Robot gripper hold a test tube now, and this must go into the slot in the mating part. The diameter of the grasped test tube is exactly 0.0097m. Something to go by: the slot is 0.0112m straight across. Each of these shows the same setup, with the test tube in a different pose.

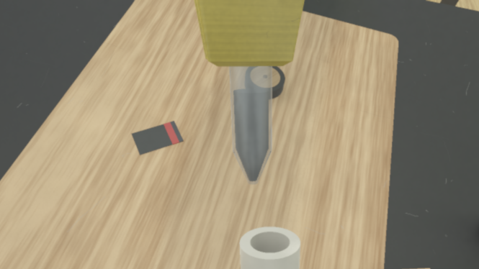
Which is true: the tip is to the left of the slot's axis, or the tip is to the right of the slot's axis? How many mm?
4 mm left

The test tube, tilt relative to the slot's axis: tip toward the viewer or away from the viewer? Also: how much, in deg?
0.0 deg

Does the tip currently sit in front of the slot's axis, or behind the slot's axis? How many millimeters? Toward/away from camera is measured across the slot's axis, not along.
1 mm in front

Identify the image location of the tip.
[252, 182]

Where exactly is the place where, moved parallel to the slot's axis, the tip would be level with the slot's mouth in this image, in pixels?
[254, 244]

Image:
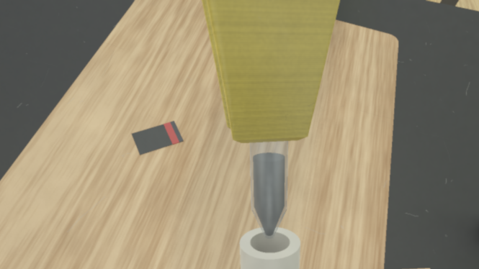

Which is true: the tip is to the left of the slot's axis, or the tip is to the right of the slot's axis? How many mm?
0 mm

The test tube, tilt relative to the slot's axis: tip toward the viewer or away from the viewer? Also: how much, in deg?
1.6 deg toward

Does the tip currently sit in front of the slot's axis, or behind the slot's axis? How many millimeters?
0 mm

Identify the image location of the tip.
[269, 236]

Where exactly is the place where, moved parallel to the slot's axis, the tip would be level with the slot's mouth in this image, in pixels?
[269, 241]

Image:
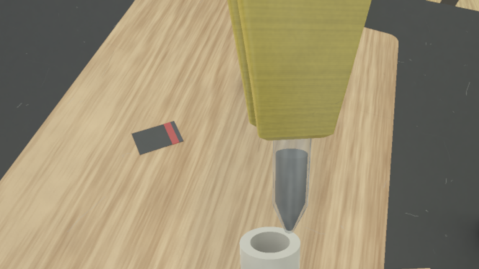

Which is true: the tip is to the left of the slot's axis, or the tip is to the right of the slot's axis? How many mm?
5 mm right

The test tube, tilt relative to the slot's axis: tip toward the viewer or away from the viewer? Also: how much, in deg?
1.5 deg away

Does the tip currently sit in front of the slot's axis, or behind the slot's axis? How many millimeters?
1 mm behind

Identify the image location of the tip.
[289, 231]

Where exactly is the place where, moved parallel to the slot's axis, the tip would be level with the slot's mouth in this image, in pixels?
[289, 239]

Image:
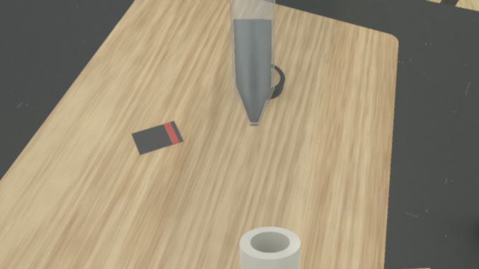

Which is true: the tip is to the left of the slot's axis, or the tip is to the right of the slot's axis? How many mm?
4 mm left

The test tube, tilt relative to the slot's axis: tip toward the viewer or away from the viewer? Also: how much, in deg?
1.4 deg away

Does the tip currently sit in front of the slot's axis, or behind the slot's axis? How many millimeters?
1 mm in front

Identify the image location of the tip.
[254, 125]

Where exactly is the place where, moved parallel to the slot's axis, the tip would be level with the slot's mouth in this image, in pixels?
[256, 243]

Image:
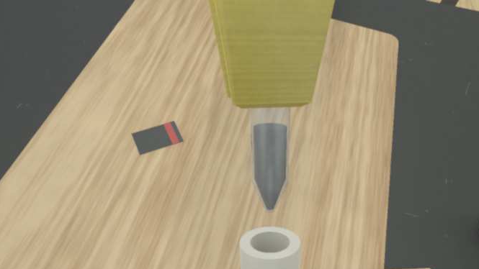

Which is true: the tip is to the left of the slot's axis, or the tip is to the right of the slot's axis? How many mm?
0 mm

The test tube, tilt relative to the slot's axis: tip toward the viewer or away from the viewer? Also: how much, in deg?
0.0 deg

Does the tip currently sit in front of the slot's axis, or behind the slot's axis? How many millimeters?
0 mm

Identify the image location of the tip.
[270, 210]

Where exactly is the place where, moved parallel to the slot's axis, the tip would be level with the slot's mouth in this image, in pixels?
[270, 241]

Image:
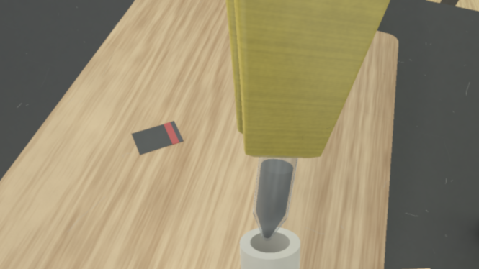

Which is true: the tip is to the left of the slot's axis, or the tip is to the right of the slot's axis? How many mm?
1 mm left

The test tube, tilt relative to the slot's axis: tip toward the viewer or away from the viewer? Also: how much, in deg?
7.8 deg away

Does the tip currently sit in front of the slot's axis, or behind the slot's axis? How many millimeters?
1 mm behind

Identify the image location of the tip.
[266, 238]

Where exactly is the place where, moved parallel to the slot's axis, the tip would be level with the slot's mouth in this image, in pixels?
[266, 239]

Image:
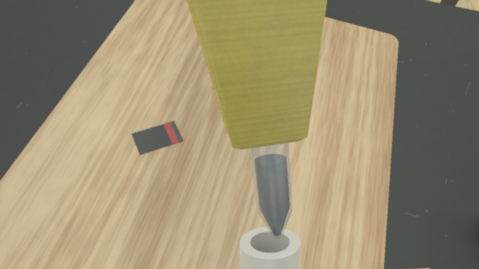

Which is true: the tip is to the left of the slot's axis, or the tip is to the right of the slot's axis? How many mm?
2 mm right

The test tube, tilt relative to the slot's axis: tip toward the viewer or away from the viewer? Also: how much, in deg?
1.6 deg away

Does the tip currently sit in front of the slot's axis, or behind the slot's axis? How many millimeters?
1 mm behind

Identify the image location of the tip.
[277, 236]

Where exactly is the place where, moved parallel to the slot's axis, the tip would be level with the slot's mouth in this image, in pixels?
[277, 240]

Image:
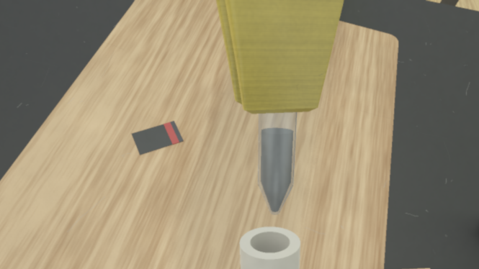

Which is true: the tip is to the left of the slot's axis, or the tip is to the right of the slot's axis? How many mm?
1 mm right

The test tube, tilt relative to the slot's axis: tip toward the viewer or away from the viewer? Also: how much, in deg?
2.4 deg toward

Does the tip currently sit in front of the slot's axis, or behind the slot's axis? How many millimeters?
2 mm behind

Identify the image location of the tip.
[274, 213]

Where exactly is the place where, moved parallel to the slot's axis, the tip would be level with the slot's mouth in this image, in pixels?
[274, 237]
